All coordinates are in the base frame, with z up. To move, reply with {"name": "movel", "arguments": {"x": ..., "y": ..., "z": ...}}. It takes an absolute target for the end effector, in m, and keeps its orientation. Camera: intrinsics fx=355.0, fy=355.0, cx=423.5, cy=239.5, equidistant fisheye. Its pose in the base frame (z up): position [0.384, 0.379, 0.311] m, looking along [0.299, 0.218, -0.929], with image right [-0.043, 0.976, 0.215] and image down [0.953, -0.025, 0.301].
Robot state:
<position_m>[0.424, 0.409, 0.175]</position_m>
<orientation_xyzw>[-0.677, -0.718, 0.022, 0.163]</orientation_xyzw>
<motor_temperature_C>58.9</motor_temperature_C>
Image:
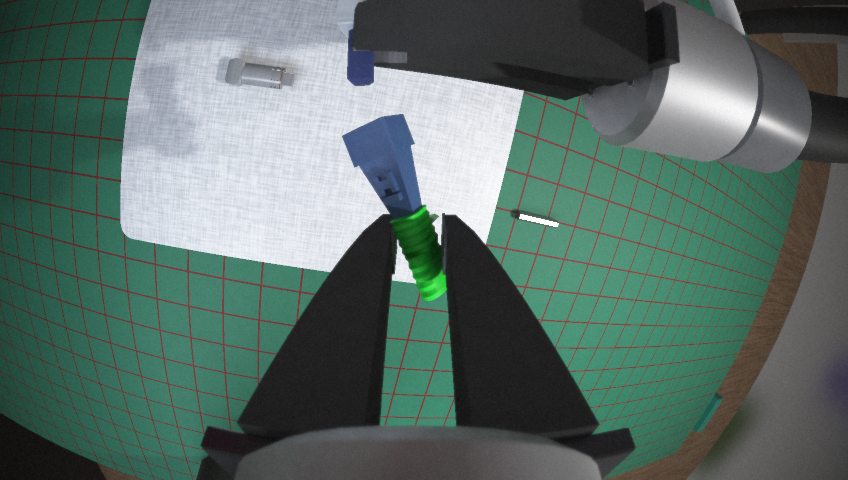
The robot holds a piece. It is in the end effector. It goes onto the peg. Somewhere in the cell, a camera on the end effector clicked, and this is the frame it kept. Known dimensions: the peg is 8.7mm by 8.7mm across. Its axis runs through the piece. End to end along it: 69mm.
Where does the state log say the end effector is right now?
[0.424, 0.409, 0.175]
